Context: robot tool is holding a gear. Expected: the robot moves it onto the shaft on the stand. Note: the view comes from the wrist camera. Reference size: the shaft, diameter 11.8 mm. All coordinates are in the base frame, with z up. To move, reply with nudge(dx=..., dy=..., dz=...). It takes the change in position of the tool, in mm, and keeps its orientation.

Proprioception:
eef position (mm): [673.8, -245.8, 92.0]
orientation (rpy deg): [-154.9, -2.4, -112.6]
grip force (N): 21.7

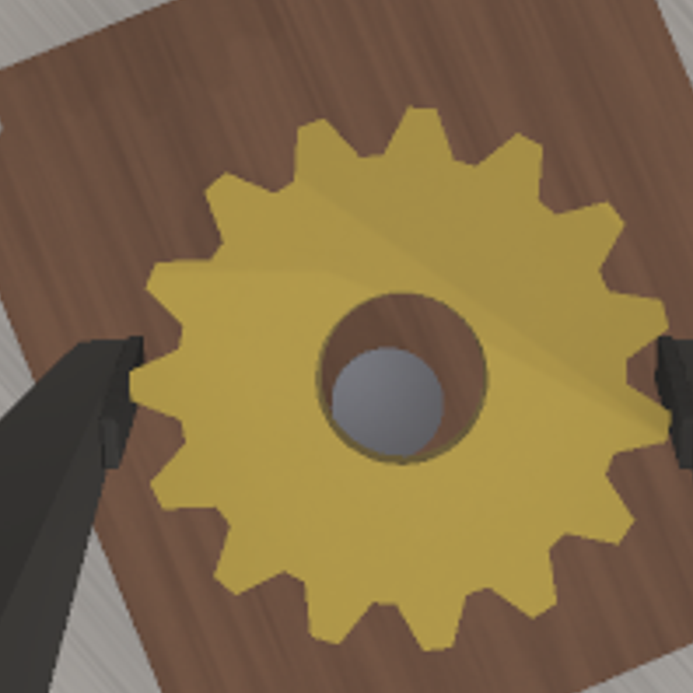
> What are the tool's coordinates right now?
[673.8, -245.8, 92.0]
